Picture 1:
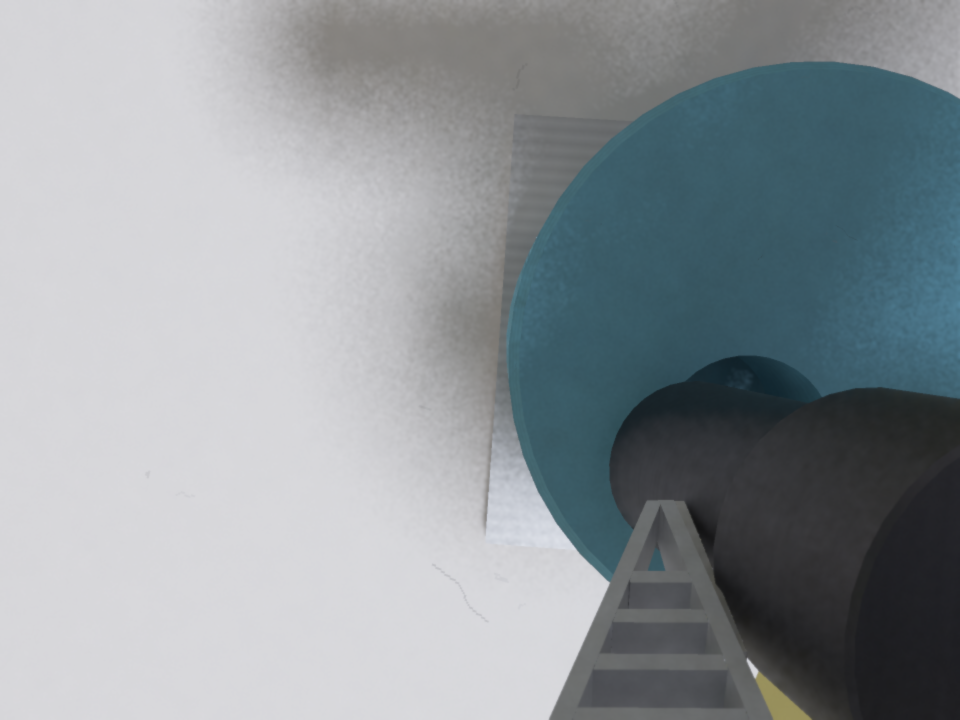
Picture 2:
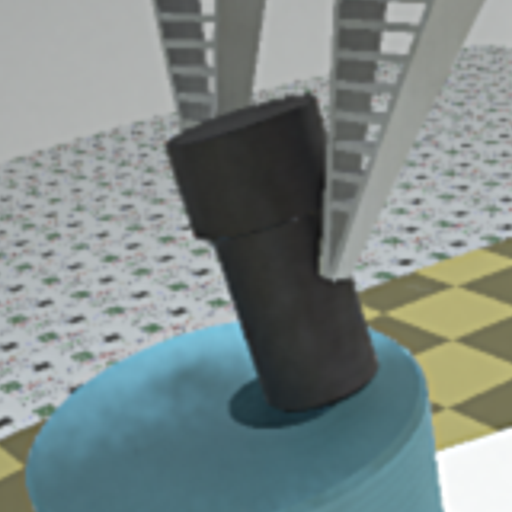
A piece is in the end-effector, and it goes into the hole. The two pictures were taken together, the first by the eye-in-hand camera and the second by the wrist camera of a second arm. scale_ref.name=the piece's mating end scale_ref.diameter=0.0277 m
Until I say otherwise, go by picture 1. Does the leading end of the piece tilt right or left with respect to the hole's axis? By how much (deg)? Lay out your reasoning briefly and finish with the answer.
Leading end at x=686, y=464
50 mm back along its center line: x=900, y=565
If it were straight, that would be at x=810, y=569
The difference has a component of 94.6 px right
At about 10.3 px/mm, that's 94.6 / 10.3 = 9.2 mm
Its rear end leans asin(9.2 / 50) = 11° that way, so its leading end points left
Final answer: 11° left
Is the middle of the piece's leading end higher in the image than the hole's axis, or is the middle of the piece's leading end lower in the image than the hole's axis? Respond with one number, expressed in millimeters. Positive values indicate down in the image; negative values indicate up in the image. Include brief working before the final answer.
Leading end at x=686, y=464, hole at x=746, y=440
Gap along the axis ≈ 3.5 mm
Pushed straight in, it lands at x=681, y=459
Its miss has a component of 19.3 px down in the image
Scale that way ≈ 5.89 px/mm
Offset = 19.3 / 5.89 = 3.3 mm
Final answer: 3.3
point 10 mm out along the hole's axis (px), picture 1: x=767, y=452
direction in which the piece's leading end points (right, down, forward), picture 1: [-0.16, -0.06, 0.99]
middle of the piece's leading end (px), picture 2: x=324, y=388
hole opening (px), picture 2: x=286, y=396
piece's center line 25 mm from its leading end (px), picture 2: x=293, y=291
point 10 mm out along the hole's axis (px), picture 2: x=279, y=360
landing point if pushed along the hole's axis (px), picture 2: x=327, y=401
